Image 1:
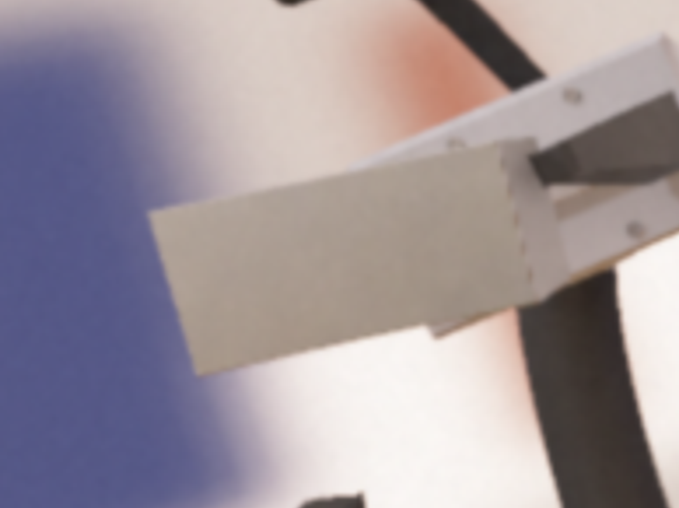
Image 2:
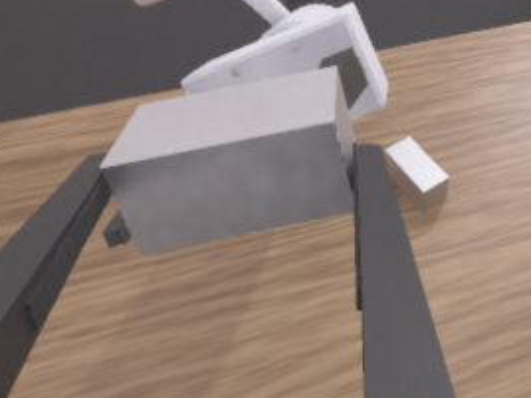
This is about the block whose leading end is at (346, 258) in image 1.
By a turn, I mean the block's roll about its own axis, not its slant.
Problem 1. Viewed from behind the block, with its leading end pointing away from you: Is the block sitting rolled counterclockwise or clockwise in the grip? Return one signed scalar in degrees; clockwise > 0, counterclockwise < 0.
-12

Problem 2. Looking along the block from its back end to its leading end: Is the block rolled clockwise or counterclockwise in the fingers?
Counterclockwise

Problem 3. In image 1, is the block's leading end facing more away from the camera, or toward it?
Toward
